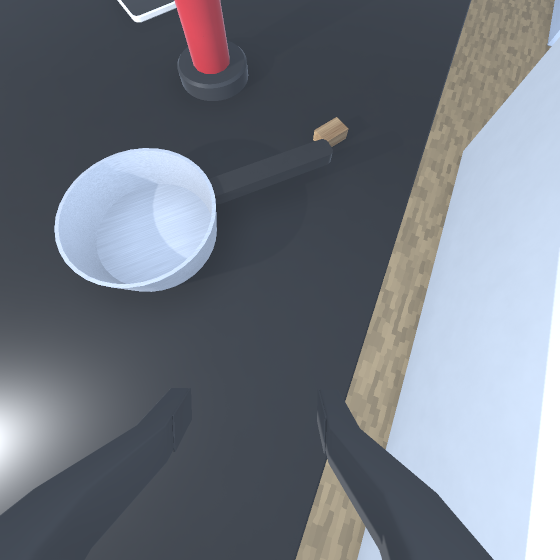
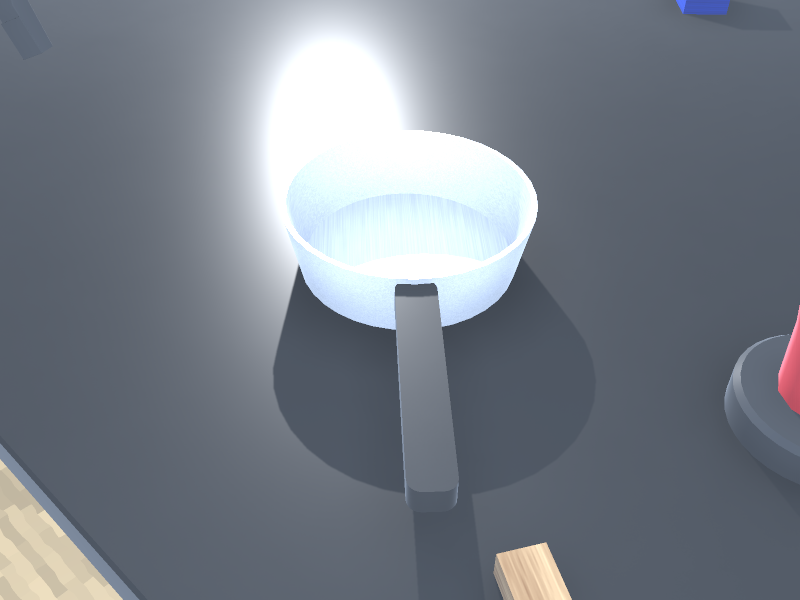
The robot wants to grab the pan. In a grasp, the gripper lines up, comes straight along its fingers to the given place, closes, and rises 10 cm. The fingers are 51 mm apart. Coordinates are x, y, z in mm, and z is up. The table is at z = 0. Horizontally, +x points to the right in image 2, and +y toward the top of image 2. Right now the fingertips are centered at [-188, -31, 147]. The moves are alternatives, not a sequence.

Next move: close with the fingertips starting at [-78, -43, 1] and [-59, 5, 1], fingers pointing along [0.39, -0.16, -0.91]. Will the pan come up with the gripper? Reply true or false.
false

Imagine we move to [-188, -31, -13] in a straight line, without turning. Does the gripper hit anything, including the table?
Yes.
